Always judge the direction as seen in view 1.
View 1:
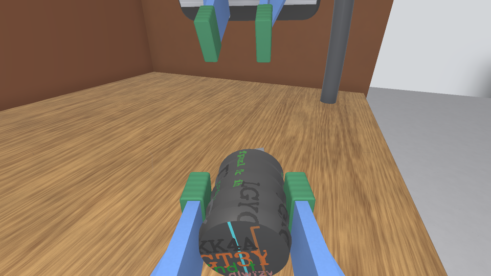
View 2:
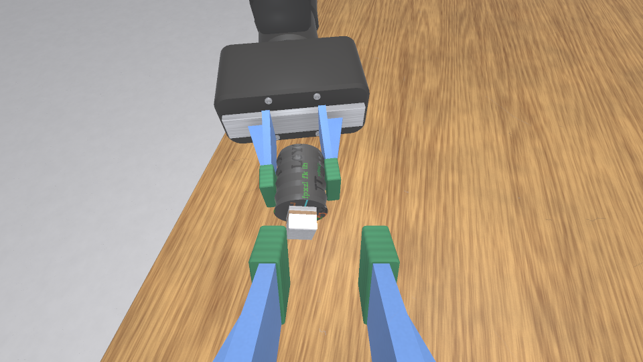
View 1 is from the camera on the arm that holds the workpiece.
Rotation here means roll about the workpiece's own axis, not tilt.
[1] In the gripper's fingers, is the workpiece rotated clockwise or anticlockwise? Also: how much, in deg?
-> 13° anticlockwise

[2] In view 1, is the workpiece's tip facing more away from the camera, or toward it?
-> Away

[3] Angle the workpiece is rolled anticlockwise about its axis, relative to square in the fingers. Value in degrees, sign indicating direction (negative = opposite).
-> 13
